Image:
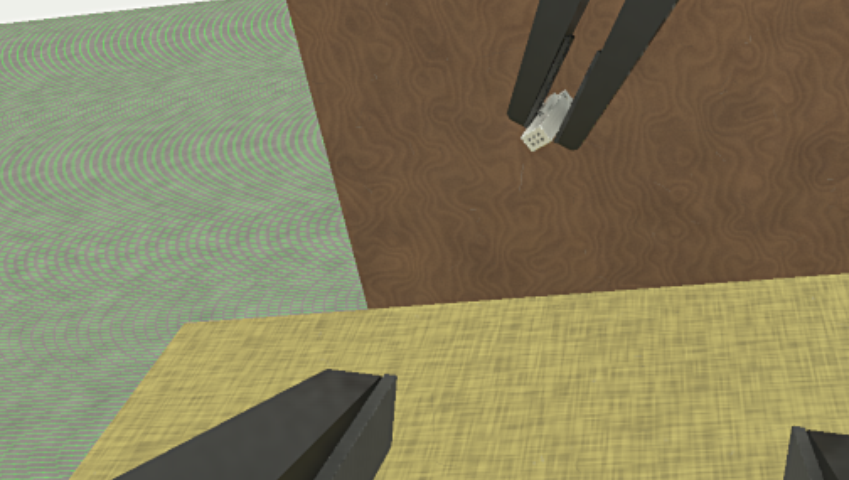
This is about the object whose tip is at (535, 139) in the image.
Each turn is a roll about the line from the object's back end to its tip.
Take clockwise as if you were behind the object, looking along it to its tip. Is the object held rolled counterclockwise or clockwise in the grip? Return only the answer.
counterclockwise
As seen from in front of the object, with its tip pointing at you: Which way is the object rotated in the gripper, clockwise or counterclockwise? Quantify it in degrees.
clockwise, 31°
